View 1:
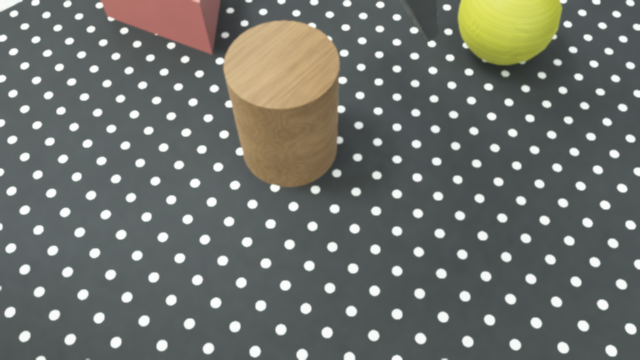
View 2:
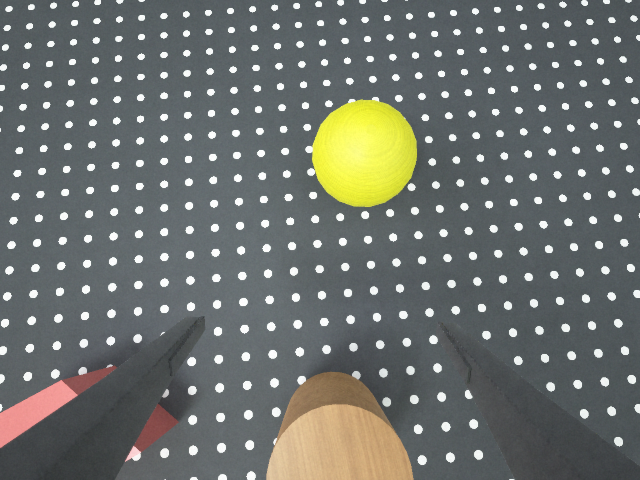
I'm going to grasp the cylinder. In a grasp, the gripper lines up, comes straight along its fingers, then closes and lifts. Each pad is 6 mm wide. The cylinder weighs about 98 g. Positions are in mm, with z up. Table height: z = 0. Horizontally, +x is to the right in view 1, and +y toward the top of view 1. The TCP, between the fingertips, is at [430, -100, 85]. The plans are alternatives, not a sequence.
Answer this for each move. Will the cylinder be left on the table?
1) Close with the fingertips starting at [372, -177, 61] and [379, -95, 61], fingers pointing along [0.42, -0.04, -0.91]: No
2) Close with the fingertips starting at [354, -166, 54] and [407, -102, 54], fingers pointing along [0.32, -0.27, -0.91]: No
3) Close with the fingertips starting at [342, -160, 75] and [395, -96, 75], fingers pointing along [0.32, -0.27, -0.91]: Yes
